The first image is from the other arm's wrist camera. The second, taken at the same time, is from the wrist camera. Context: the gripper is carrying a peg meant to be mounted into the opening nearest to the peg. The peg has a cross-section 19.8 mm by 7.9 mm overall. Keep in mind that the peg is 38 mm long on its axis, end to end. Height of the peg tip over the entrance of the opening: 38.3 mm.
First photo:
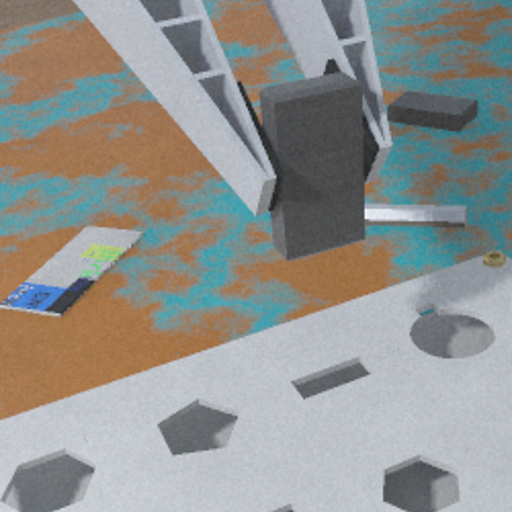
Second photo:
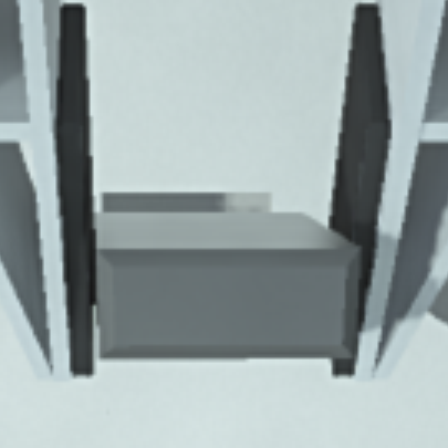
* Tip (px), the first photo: (319, 246)
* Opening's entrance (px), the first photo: (332, 377)
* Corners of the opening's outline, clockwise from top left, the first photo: (290, 381), (359, 356), (374, 372), (303, 399)
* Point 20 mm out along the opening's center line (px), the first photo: (326, 313)
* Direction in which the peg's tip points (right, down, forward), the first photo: [0.04, 0.81, 0.59]
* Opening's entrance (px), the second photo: (186, 231)
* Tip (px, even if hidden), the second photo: (197, 255)
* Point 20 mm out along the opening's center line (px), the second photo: (189, 247)
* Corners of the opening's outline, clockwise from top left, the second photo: (101, 193), (272, 193), (269, 268), (102, 268)
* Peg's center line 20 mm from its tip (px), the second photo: (212, 279)
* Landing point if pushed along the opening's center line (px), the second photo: (189, 223)
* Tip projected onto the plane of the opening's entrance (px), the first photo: (332, 374)
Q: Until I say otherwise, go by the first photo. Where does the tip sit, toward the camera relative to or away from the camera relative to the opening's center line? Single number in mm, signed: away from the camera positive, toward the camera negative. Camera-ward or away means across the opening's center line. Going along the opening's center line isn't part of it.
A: 1.0
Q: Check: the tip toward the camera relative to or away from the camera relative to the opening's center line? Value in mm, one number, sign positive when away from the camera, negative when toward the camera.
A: 1.0
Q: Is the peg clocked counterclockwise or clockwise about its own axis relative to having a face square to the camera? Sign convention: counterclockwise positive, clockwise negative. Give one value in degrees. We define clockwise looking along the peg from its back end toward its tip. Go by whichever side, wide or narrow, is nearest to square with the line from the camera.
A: 24
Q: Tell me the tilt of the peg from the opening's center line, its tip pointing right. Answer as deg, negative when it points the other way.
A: -2
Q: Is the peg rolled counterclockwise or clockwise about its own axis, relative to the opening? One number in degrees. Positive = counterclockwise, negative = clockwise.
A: 0
